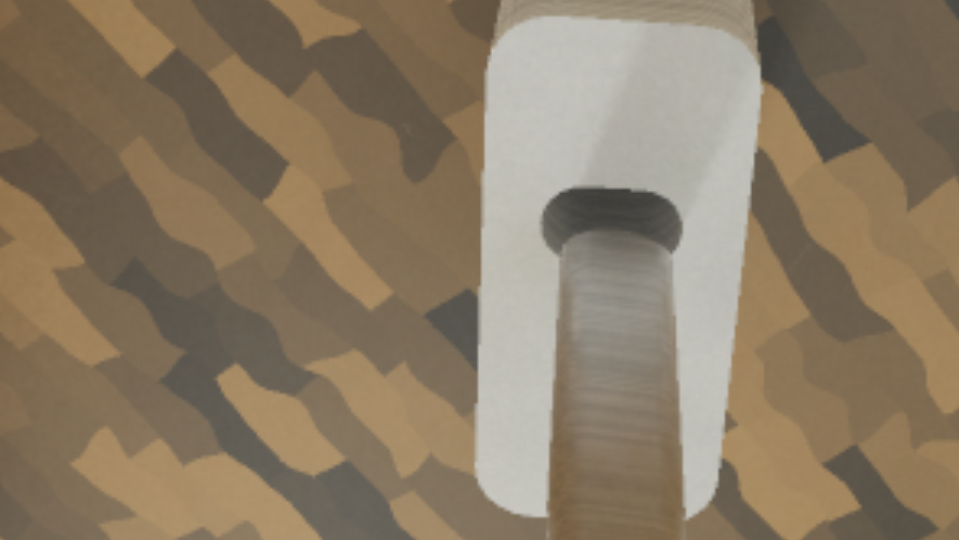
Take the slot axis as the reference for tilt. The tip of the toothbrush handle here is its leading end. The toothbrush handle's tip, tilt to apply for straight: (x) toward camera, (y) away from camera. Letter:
y

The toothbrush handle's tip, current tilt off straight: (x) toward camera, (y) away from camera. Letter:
x

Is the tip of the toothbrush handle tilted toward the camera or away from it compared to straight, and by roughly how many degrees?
Toward the camera, 2°

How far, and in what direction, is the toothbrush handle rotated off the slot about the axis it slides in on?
6 degrees clockwise

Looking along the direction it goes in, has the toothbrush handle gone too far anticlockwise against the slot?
No

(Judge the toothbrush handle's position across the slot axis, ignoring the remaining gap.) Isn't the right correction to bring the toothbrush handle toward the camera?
Yes

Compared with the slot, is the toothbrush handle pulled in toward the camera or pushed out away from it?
Pushed out

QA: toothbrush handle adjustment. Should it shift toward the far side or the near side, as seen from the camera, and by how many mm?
Near side, 2 mm

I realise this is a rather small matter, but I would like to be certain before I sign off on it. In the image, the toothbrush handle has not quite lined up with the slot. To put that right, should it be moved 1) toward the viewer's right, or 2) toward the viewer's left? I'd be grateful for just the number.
2

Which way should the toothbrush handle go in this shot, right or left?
It should go left.
